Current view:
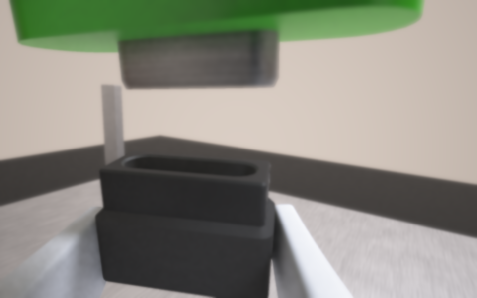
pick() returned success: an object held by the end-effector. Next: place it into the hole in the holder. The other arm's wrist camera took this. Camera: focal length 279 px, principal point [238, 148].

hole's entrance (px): [189, 164]
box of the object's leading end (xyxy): [127, 86, 273, 89]
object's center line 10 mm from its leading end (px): [192, 14]
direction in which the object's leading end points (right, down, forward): [0.02, 0.97, 0.23]
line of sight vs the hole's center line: 70.7°
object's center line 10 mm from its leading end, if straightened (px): [194, 14]
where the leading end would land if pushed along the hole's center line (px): [197, 181]
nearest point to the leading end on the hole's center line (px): [187, 84]
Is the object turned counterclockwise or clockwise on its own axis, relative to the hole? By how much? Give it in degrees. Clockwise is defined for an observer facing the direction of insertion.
clockwise, 9.8°
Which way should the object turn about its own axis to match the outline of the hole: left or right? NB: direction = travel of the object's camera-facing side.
right
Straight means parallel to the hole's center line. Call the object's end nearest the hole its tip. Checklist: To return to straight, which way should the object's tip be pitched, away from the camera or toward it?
The tip should be pitched 3.2° away from the camera.
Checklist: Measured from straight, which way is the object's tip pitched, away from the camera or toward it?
The tip is pitched 3.2° toward the camera.
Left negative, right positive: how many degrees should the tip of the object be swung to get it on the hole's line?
-2.1°
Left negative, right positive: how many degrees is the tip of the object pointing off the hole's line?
2.1°
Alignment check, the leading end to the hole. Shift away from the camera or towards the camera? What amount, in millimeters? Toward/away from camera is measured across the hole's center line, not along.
away, 8.3 mm
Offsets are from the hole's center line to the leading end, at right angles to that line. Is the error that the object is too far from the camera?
No
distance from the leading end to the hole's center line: 8.4 mm
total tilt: 3.8°
